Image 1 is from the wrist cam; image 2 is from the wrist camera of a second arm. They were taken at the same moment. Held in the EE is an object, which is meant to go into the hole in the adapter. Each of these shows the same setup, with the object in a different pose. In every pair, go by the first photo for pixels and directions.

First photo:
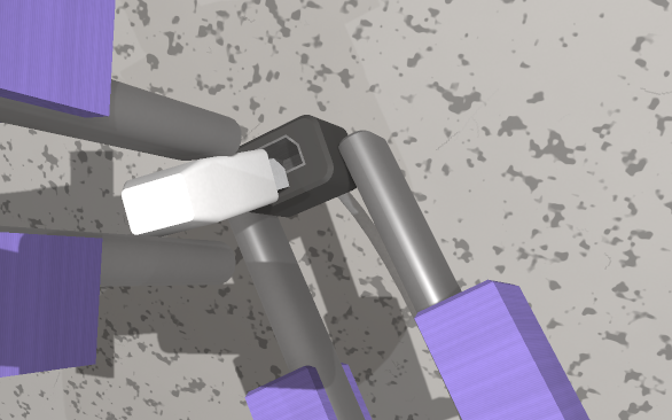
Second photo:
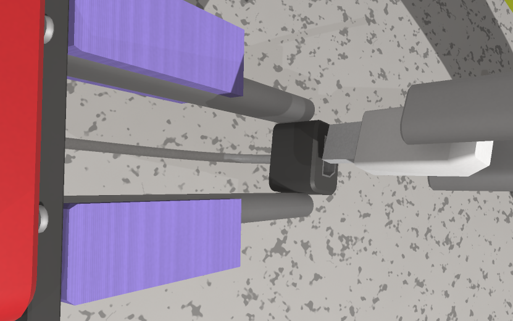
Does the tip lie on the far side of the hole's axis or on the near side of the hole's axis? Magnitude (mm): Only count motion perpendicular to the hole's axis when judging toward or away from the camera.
1 mm to the far side
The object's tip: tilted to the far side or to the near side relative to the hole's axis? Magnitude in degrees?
10° to the far side

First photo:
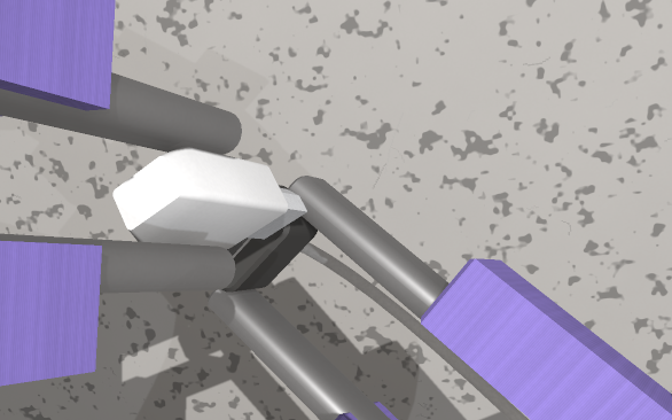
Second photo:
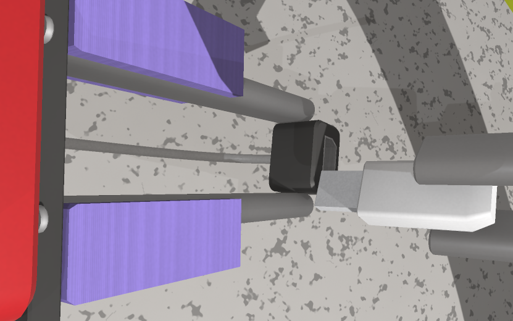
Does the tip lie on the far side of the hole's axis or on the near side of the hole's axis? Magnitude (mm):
14 mm to the near side
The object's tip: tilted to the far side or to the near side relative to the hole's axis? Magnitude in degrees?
2° to the near side

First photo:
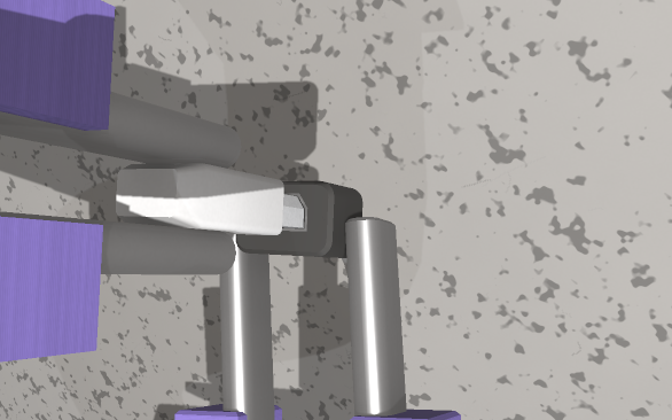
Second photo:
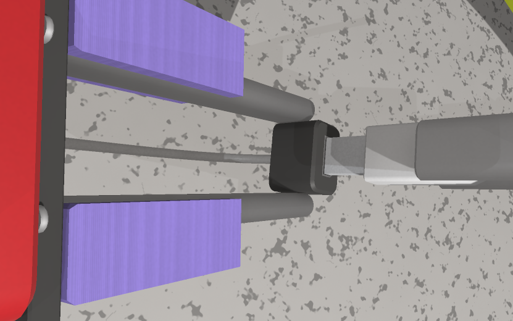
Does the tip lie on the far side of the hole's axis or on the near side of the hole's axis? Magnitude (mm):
0 mm
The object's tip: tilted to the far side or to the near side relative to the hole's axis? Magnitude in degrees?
0°

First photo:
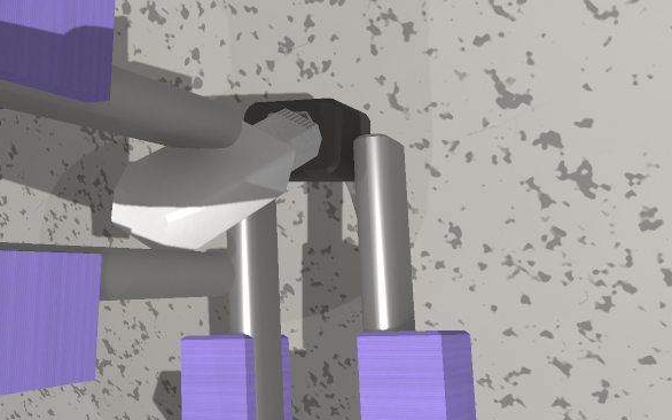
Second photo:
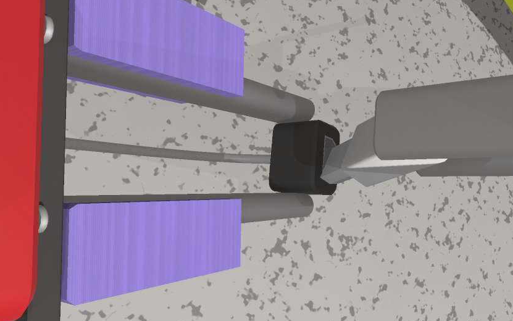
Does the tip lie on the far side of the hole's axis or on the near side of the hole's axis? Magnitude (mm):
4 mm to the near side
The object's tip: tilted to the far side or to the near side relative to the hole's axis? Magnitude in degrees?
1° to the near side

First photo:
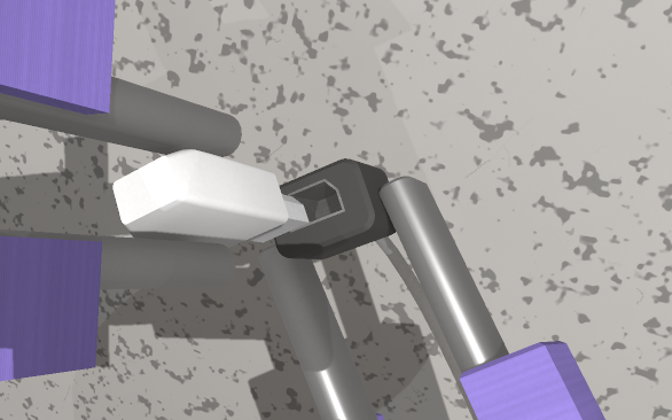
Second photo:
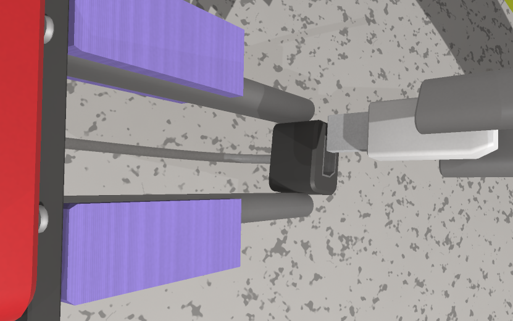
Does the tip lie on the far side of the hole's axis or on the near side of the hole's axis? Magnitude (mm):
7 mm to the far side
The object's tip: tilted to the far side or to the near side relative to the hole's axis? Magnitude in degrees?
1° to the near side
